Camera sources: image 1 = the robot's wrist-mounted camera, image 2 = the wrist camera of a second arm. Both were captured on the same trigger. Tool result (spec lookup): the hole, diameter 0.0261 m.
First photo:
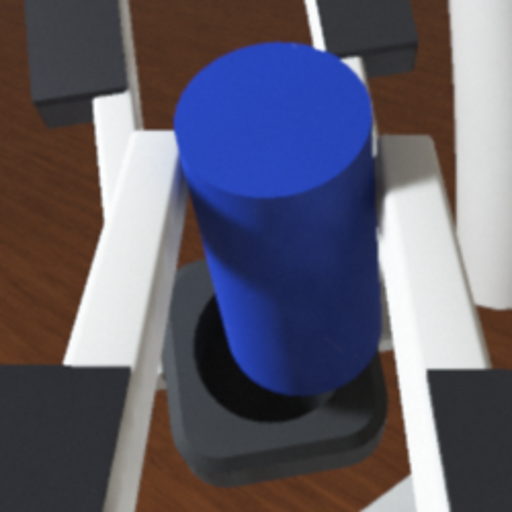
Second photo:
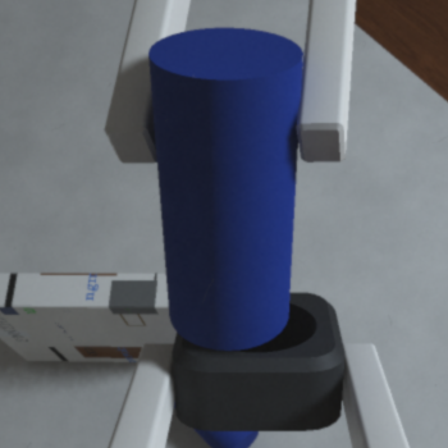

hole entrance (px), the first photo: [272, 343]
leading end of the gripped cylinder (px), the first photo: [304, 323]
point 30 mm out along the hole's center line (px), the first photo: [261, 285]
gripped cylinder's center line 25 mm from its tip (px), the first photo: [291, 240]
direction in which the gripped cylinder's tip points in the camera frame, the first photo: [0.07, 0.64, 0.77]
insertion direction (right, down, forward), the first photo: [0.02, 0.46, 0.89]
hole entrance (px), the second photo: [256, 323]
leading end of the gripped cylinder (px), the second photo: [229, 311]
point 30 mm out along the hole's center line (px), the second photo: [256, 187]
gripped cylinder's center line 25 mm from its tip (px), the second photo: [228, 207]
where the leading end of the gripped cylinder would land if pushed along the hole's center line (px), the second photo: [229, 326]
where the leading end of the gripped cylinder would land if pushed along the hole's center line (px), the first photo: [305, 329]
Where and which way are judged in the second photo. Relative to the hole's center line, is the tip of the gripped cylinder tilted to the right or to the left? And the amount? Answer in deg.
1° left
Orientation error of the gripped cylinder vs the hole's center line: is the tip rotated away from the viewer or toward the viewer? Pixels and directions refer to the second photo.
away
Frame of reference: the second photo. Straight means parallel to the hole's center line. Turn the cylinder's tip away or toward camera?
toward
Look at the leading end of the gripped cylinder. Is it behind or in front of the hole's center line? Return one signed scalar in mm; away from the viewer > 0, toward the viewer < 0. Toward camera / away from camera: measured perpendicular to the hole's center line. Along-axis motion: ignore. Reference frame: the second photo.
-1
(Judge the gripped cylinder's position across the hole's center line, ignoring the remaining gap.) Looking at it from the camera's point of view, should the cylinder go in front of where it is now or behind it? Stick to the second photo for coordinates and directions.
behind
